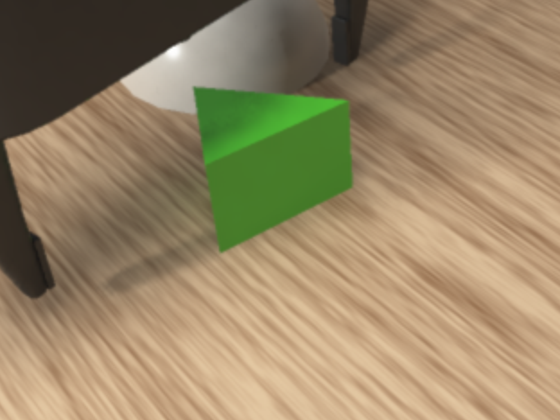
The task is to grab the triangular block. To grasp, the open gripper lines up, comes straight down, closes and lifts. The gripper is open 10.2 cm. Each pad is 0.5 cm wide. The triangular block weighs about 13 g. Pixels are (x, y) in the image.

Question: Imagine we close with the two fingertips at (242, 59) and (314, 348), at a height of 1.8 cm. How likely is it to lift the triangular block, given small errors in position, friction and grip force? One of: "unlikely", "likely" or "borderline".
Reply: likely
